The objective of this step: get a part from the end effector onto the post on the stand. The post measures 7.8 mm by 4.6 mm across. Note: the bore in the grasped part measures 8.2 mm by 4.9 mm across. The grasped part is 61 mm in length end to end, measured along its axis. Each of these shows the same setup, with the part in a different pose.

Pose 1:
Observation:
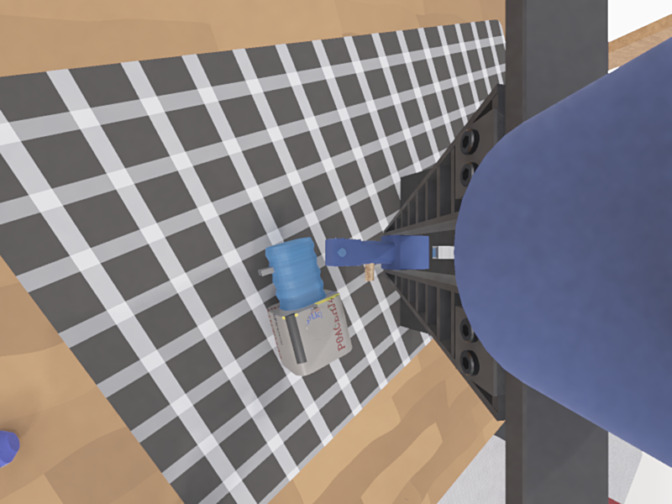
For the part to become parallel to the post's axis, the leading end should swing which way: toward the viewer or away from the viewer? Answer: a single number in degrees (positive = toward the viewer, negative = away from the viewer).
0

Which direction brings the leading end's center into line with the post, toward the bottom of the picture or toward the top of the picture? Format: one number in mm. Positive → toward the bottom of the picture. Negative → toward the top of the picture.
0.0

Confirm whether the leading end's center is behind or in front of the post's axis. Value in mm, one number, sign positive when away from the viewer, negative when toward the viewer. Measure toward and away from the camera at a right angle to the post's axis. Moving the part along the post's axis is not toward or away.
-0.1

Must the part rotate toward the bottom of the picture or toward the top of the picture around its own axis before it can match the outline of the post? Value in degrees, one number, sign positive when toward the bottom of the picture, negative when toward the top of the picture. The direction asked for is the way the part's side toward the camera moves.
0

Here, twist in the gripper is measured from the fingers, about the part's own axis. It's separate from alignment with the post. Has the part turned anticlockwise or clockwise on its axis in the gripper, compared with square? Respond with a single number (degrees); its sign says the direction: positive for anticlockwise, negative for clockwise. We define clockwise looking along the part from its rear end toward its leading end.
0

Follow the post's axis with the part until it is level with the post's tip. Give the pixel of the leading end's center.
(434, 252)

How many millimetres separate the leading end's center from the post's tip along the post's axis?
13.6 mm

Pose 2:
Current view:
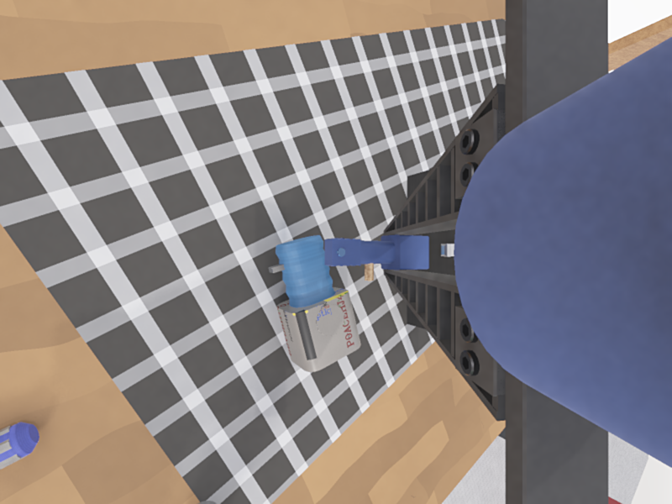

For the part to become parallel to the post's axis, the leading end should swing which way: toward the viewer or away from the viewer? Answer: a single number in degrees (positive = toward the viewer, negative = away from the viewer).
0

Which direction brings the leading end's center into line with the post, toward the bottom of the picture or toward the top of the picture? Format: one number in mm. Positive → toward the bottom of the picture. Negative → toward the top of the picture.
-1.5

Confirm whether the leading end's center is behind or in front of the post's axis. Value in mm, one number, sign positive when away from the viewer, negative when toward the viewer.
1.6

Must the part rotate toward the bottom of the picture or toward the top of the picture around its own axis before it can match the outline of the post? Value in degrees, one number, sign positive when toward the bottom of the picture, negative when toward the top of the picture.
0

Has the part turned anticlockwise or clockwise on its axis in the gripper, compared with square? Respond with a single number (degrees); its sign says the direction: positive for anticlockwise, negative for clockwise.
0

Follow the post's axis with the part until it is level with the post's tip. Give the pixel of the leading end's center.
(440, 252)

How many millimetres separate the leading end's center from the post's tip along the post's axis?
19.3 mm

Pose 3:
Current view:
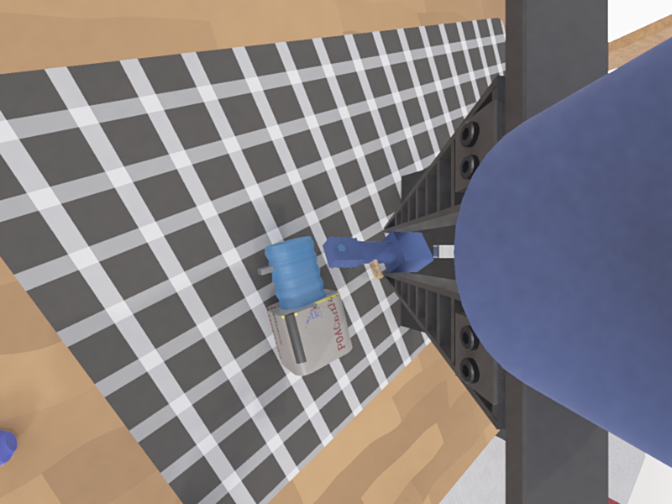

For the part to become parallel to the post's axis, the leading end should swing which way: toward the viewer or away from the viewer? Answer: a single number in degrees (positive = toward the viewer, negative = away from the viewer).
0

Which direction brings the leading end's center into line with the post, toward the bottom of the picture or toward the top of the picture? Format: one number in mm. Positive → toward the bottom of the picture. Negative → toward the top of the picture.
-0.5

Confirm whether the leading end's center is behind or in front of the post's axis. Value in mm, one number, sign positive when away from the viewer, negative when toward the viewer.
1.2

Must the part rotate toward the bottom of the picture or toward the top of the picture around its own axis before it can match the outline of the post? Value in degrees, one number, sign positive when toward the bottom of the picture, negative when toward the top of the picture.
31

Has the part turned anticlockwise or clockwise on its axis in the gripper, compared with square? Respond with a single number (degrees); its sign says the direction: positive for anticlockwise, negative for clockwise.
31

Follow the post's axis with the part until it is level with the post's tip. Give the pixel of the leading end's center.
(433, 252)

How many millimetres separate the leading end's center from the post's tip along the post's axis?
12.6 mm

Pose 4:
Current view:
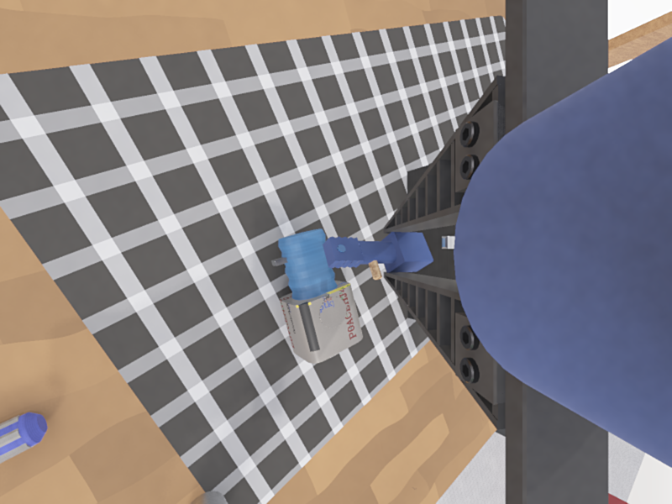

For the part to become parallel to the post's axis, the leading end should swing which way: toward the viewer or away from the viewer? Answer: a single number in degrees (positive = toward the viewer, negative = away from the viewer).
0

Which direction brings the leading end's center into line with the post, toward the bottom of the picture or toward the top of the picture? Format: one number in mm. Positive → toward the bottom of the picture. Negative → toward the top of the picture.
-6.1

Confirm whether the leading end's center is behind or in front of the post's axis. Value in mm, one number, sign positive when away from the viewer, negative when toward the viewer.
0.3

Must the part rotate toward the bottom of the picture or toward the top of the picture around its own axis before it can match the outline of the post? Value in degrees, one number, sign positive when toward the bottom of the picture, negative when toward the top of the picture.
28

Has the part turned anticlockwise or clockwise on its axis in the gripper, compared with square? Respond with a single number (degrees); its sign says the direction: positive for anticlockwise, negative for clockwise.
28

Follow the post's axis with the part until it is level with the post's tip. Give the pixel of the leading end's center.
(443, 252)

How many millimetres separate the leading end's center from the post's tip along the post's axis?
21.9 mm

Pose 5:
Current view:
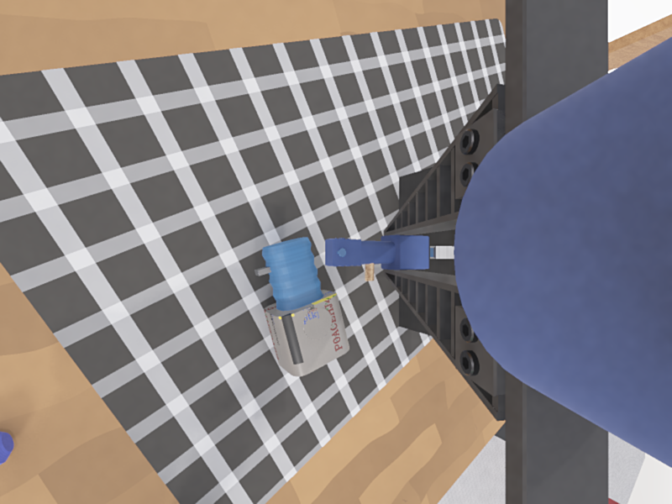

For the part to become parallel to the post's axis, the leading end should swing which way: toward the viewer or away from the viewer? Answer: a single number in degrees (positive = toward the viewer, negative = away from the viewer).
0

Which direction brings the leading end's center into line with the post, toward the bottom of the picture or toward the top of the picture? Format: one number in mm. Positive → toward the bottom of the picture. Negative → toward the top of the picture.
0.0

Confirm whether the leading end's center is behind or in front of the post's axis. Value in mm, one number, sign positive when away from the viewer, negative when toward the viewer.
0.0

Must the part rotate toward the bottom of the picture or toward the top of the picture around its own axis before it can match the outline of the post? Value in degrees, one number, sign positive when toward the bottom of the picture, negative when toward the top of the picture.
0

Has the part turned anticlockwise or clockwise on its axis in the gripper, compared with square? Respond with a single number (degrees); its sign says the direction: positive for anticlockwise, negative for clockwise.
0

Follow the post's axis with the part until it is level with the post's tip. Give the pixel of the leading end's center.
(431, 252)

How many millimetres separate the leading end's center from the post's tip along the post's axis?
11.2 mm

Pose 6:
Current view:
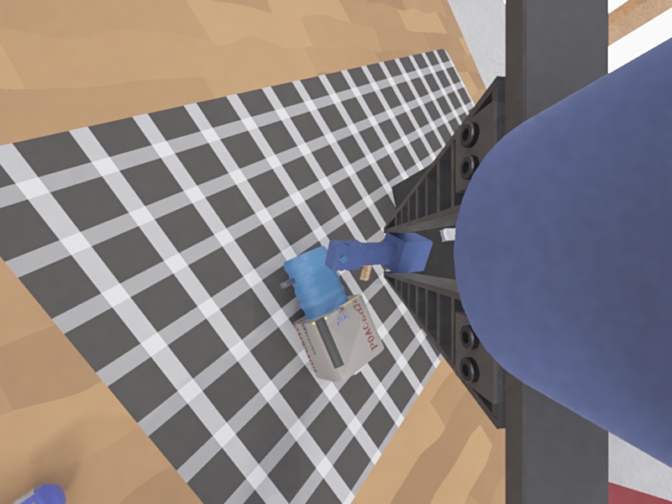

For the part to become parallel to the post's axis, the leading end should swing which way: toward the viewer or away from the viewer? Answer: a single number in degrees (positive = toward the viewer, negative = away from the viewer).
0

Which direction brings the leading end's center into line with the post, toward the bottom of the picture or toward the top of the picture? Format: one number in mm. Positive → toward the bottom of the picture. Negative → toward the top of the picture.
-8.6

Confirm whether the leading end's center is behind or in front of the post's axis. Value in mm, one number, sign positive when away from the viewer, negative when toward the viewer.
-2.3

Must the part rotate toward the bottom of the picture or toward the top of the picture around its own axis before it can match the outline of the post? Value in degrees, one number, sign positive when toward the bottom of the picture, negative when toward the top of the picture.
-36

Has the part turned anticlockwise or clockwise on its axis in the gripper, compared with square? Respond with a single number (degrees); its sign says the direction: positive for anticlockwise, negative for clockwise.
-24

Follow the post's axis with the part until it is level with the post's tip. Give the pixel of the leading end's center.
(446, 248)

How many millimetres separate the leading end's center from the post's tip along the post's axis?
27.3 mm

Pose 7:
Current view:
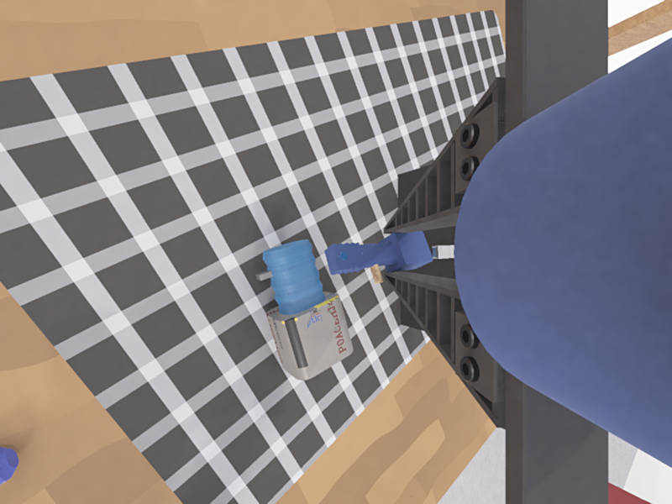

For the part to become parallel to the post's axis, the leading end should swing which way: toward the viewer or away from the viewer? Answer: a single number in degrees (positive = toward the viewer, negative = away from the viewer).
1

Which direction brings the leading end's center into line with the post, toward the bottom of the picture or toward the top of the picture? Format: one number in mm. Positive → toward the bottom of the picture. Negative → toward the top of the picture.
1.7

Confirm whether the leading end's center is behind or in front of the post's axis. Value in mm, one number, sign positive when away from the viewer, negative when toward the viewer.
1.9

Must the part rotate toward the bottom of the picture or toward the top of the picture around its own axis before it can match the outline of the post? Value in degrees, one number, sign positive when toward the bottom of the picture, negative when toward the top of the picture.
21

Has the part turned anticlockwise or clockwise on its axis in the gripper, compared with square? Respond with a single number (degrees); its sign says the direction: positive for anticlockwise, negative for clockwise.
21

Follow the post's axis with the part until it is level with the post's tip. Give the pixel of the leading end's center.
(431, 249)

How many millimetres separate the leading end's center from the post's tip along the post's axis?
11.3 mm

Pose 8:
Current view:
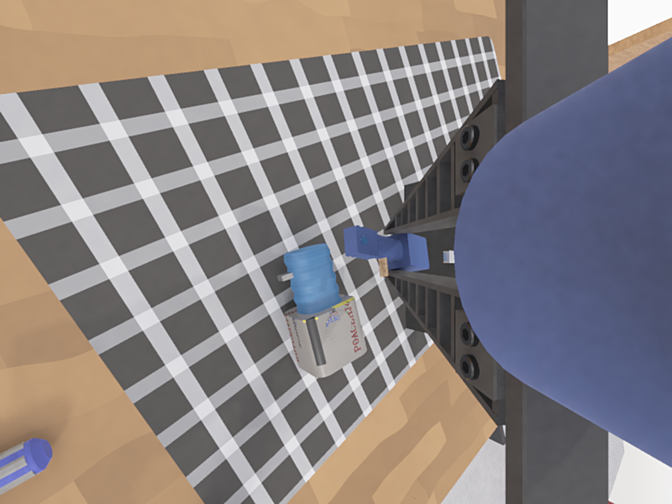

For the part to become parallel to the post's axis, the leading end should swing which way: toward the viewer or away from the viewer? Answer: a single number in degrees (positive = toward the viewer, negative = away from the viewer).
13

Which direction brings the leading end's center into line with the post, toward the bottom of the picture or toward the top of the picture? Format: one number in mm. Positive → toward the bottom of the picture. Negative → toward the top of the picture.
1.2

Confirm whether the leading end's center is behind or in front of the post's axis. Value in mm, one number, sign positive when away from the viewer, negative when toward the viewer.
1.5

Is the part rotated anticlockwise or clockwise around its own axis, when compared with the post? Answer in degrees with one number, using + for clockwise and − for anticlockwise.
-10

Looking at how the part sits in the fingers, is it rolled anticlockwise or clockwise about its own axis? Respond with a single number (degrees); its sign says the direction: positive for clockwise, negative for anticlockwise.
-11

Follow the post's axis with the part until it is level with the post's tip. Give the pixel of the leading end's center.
(443, 255)

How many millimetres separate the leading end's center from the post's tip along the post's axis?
26.9 mm
